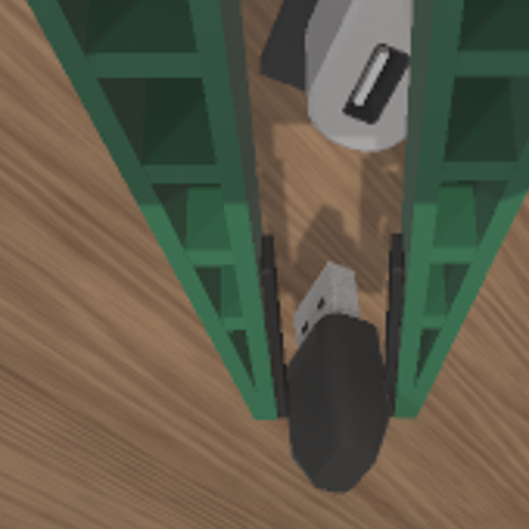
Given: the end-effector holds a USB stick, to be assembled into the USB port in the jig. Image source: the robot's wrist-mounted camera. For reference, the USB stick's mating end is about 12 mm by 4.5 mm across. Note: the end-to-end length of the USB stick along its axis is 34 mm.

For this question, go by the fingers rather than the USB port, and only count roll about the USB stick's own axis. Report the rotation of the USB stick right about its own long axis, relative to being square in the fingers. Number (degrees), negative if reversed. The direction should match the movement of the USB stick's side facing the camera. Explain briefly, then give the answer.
Across its tip, its midline runs from x=310, y=288 to x=336, y=297
Square in the fingers, that would run from x=308, y=294 to x=337, y=292
So it's rolled about 29° right
Answer: 29
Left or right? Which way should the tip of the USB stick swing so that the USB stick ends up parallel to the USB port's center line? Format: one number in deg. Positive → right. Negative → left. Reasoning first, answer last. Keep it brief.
Tip at x=323, y=293
30 mm back along its center line: x=341, y=448
If it were straight, that would be at x=329, y=459
The difference has a component of 13.3 px right
At about 7.07 px/mm, that's 13.3 / 7.07 = 1.9 mm
Its rear end leans asin(1.9 / 30) = 4° that way, so its tip points left
Answer: 4
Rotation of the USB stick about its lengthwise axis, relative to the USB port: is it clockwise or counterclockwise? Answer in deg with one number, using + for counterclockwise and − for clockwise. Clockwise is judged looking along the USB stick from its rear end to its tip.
-4
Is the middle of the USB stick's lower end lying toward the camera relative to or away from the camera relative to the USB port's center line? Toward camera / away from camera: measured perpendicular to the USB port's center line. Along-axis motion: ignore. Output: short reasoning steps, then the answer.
Tip at x=323, y=293, USB port at x=376, y=85
Gap along the axis ≈ 30.0 mm
Pushed straight in, it lands at x=317, y=149
Its miss has a component of 60.3 px away from the camera
Scale that way ≈ 5.36 px/mm
Offset = 60.3 / 5.36 = 11.2 mm
Answer: away
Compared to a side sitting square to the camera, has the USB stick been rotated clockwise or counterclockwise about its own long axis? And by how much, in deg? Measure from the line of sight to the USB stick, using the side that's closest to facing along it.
clockwise, 33 deg
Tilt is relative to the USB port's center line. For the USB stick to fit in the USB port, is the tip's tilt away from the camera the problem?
Yes
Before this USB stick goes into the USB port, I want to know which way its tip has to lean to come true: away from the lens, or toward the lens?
Toward the lens
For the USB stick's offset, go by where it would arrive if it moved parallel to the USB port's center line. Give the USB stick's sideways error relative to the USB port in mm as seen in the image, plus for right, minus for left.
-9.9 mm
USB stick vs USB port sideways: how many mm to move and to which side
9.9 mm, right
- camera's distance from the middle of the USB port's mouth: 18.1 cm
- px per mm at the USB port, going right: 6.5
